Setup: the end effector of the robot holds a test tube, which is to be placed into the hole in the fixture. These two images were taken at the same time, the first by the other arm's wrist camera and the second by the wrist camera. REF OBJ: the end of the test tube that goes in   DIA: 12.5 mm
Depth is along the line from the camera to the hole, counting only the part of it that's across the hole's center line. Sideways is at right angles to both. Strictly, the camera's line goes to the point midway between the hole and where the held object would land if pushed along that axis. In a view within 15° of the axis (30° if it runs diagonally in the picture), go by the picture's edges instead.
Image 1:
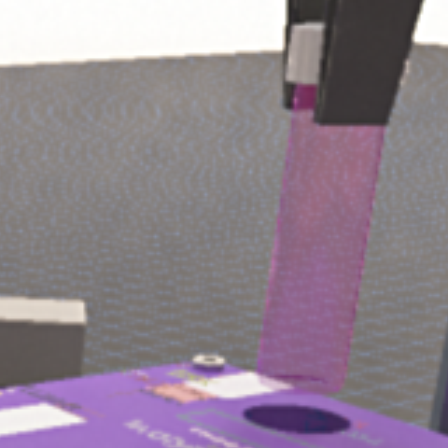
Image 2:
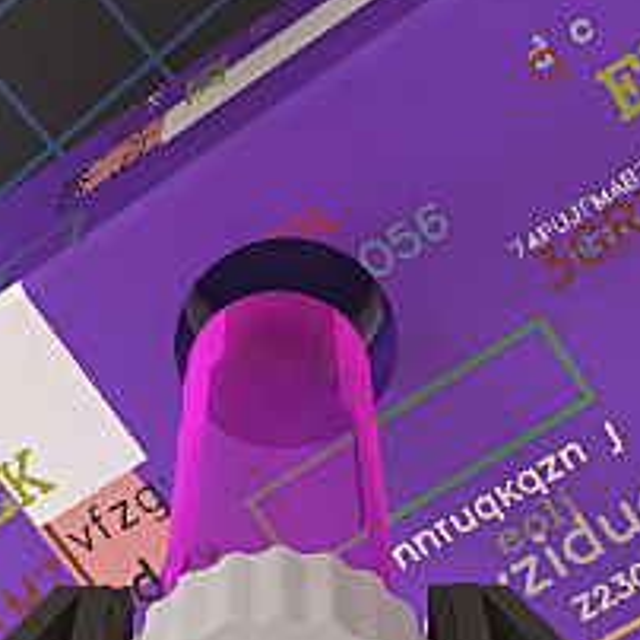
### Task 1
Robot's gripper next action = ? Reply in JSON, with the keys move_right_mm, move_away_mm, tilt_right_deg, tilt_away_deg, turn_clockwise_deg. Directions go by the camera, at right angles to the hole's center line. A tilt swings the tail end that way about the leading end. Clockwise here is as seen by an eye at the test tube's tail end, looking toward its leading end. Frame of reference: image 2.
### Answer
{"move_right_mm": 0.6, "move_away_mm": -0.2, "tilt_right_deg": 0, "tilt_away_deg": 0, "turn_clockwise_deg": 0}
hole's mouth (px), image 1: (296, 418)
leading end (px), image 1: (298, 384)
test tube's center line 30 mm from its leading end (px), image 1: (329, 184)
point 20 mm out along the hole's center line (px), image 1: (315, 289)
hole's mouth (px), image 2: (285, 345)
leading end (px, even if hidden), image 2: (278, 375)
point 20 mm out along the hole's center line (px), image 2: (287, 455)
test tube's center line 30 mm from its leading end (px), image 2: (279, 565)
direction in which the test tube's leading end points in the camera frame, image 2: [0.06, -0.44, 0.90]
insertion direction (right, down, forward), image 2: [0.06, -0.44, 0.90]
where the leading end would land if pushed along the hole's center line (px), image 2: (277, 349)
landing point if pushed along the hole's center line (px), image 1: (293, 417)
